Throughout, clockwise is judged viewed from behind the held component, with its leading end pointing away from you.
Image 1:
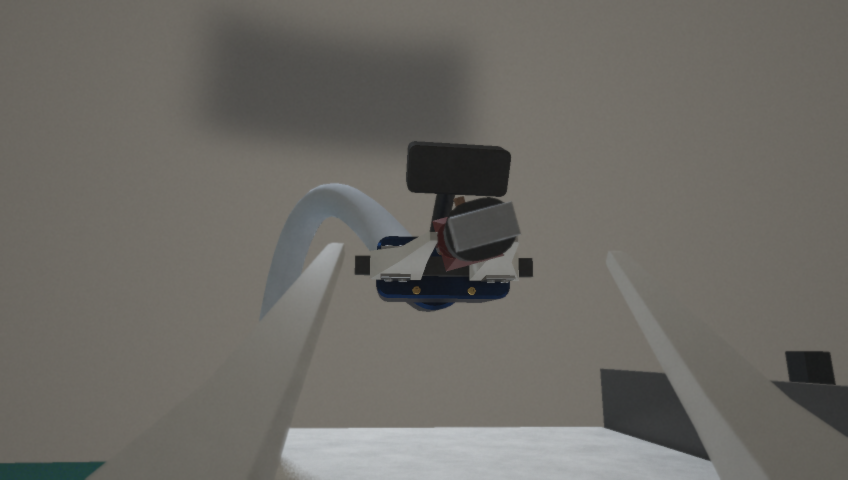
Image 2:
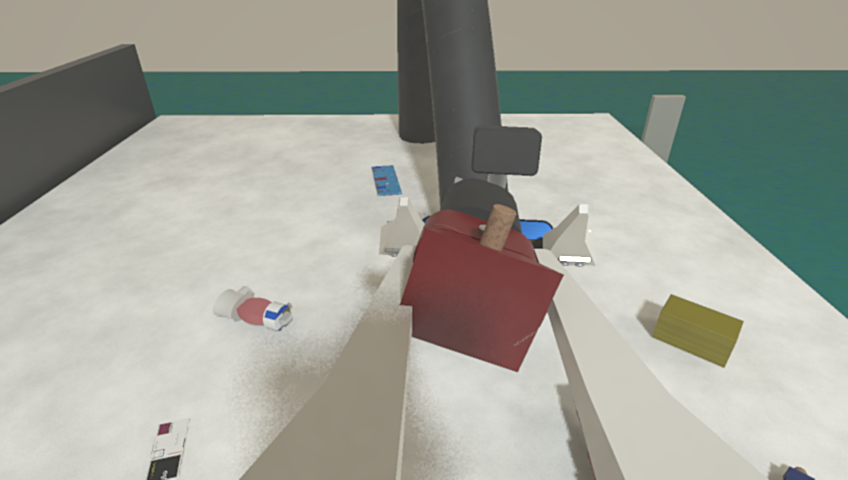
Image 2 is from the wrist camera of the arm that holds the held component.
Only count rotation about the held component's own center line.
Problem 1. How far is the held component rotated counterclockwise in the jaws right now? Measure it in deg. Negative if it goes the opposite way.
-16

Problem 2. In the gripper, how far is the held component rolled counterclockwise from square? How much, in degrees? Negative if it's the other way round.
-16
